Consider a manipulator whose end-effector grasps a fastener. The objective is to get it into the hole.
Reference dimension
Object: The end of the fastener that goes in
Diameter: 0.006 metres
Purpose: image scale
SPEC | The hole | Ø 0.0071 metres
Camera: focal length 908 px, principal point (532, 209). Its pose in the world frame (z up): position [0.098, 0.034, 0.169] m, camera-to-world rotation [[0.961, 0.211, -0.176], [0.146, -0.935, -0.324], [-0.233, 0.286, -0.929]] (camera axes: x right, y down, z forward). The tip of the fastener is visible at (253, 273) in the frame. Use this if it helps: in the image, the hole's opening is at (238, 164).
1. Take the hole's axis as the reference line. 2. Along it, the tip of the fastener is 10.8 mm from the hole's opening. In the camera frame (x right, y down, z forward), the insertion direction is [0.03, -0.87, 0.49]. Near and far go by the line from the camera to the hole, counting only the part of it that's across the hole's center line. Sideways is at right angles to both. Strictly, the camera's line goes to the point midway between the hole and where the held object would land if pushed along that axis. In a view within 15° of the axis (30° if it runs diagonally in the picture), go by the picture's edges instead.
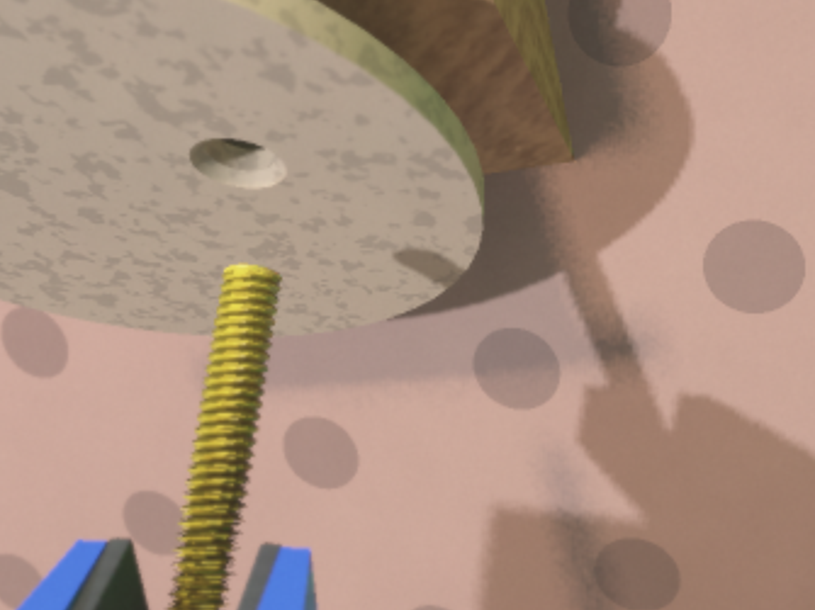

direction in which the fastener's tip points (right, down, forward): [0.04, -0.92, 0.40]

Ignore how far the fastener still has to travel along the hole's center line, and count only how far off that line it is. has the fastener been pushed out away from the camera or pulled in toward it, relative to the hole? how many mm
pushed out away from the camera, 2.4 mm

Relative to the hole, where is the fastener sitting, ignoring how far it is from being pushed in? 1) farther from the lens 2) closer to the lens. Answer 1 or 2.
1

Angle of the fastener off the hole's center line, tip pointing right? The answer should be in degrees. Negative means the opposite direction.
-2

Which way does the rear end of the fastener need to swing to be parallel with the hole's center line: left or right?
left
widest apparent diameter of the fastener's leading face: 59 px
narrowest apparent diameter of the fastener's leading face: 18 px

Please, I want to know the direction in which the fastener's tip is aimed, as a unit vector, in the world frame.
[-0.23, 0.73, -0.64]
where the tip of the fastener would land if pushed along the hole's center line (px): (271, 182)
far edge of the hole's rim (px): (235, 180)
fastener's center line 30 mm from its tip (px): (199, 592)

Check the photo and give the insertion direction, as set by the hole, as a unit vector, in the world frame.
[-0.24, 0.66, -0.71]

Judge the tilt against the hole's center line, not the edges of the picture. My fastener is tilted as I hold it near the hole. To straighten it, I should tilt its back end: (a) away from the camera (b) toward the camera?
b

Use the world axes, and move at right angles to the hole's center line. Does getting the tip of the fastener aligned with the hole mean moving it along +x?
no

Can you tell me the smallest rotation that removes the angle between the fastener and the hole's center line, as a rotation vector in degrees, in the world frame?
[-5, -1, 1]

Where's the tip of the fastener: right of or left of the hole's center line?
right

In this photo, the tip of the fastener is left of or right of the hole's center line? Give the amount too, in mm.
right, 3.7 mm
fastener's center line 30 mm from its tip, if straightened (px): (189, 589)
